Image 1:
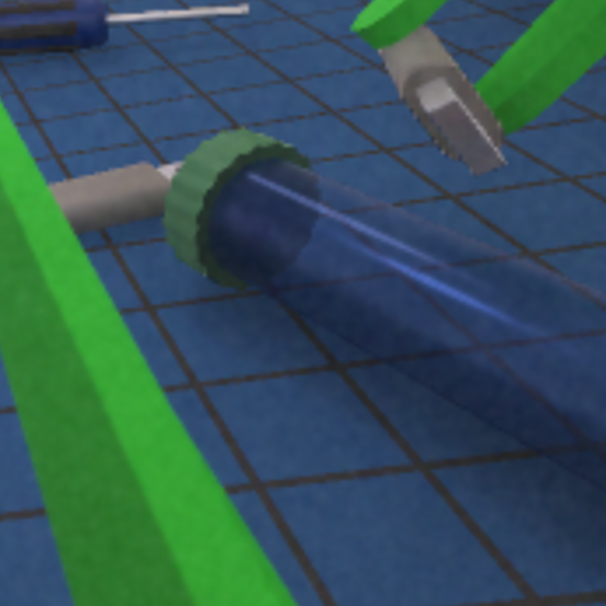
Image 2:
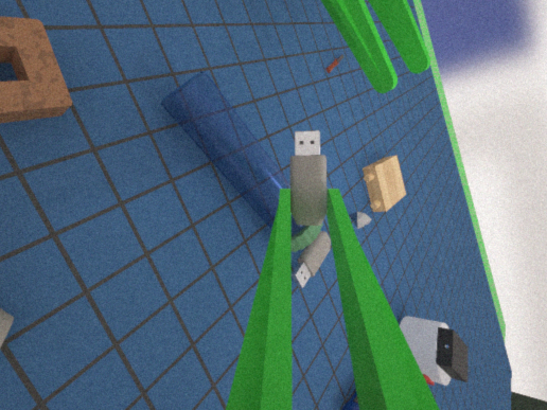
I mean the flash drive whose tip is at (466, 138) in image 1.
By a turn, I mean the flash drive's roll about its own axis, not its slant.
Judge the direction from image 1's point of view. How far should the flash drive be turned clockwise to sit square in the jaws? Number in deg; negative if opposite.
-12
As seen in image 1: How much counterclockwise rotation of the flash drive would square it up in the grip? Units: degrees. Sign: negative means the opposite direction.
12
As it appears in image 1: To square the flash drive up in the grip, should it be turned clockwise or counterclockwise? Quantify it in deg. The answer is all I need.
12° counterclockwise
